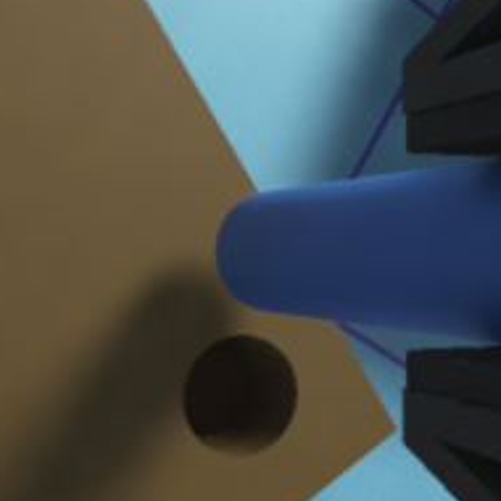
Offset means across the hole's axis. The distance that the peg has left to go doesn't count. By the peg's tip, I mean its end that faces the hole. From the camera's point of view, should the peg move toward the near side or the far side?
Toward the far side.

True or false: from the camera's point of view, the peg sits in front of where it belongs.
True

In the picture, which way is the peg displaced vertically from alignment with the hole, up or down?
Up
